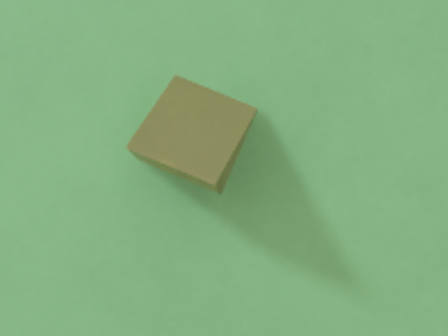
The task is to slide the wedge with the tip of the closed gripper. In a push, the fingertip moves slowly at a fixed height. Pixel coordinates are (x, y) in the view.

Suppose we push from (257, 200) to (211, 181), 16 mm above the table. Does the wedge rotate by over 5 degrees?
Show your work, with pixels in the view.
In the view, it goes mostly left.
The center of mass is at (190, 142).
The push's line passes below the center of mass.
Pushing left, below the center of mass, turns it clockwise.
Answer: Yes
